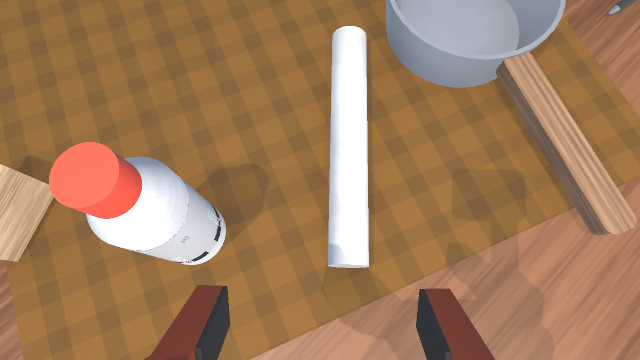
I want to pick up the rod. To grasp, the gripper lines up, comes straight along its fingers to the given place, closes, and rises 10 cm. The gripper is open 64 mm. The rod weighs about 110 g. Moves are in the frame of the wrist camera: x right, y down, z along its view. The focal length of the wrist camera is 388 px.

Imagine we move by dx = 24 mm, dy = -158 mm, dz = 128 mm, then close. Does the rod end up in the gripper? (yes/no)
no
